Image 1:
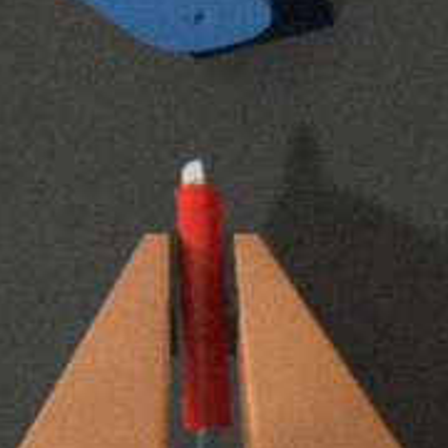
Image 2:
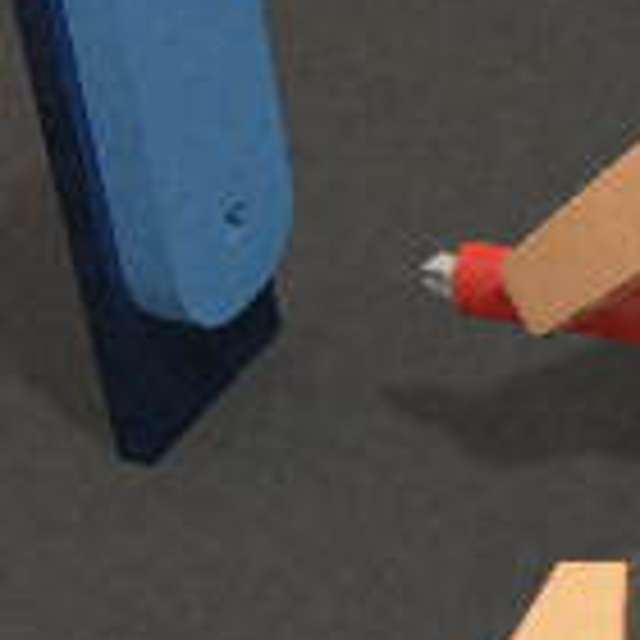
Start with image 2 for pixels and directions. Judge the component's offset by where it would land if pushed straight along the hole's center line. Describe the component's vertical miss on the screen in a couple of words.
Too far down

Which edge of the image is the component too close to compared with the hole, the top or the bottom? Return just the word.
bottom

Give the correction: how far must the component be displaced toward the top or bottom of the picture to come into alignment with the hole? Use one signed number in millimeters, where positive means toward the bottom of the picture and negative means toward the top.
-1 mm

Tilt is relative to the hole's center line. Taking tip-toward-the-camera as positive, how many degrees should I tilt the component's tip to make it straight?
-1.7 degrees

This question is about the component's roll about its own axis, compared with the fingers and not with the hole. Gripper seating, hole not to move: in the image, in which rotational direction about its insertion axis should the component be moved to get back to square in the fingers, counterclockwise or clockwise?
Clockwise

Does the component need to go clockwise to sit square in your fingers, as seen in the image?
Yes

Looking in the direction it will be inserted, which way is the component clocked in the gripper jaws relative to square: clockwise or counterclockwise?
Counterclockwise

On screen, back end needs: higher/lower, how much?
Lower, 2.1°
